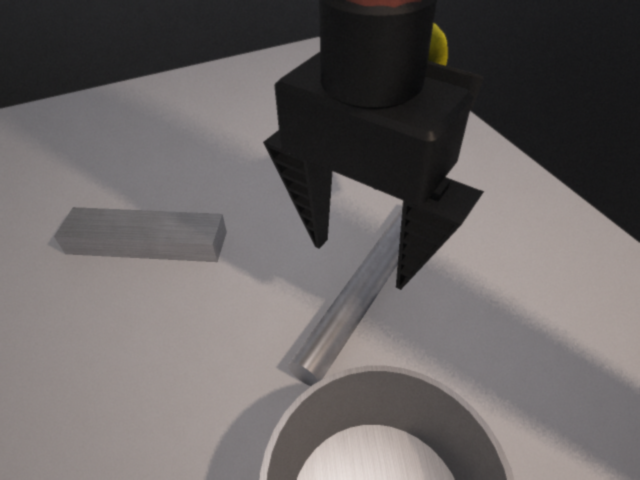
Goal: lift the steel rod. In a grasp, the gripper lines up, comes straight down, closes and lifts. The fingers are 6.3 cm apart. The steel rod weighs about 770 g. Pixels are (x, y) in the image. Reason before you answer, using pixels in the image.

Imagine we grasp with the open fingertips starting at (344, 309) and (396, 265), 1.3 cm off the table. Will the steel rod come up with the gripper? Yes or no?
Way in: a finger hits the steel rod at (347, 302).
Answer: No
